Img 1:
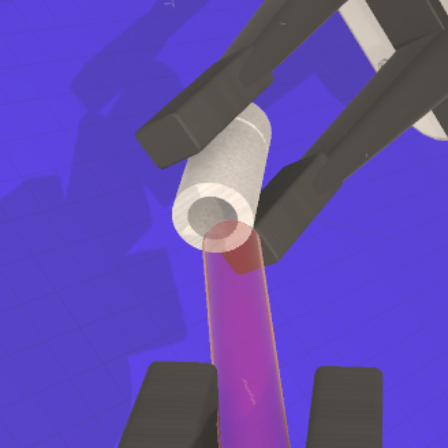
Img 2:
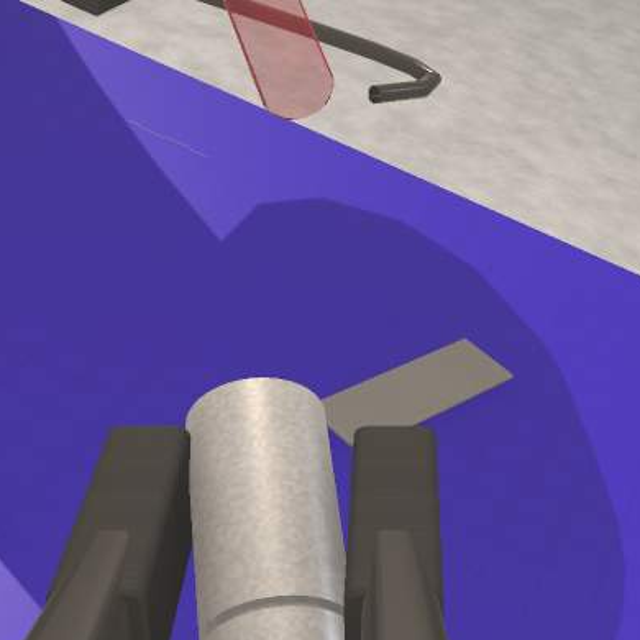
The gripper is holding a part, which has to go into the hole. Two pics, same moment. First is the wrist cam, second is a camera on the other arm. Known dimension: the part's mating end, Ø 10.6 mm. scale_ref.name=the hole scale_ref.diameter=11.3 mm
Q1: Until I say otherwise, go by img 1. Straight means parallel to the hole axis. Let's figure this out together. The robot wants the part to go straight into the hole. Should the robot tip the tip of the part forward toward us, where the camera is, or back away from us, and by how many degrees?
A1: Back away from us, 2 degrees.
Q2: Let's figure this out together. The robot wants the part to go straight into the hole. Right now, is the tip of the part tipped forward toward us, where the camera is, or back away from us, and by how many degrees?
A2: Forward toward us, 2 degrees.
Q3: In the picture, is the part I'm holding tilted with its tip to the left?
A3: Yes
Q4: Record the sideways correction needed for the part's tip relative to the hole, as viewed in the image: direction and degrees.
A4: Right, 12°
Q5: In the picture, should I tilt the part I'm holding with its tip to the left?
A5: No
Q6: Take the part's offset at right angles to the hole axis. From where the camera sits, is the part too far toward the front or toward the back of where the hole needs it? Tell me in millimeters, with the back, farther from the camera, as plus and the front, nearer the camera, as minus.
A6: -22.2 mm
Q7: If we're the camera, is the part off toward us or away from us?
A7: toward us
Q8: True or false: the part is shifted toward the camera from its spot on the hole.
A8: True
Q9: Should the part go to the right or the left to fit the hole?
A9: It should go to the left.
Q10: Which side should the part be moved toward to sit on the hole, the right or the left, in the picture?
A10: left
